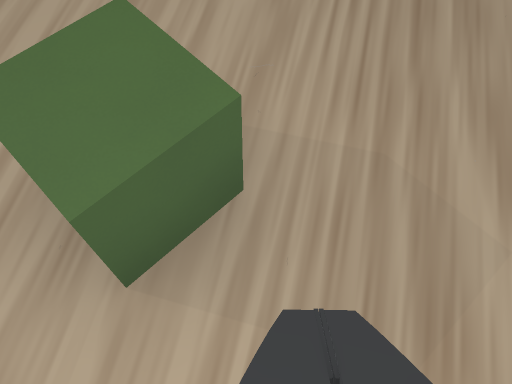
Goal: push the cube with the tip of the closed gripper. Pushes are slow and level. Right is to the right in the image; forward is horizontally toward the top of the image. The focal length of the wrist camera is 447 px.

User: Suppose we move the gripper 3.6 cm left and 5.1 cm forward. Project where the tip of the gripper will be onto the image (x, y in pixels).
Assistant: (182, 150)

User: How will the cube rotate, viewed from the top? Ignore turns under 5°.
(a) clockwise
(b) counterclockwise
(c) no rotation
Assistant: b

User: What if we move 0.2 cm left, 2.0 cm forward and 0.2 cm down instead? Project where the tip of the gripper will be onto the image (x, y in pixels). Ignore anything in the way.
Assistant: (305, 253)
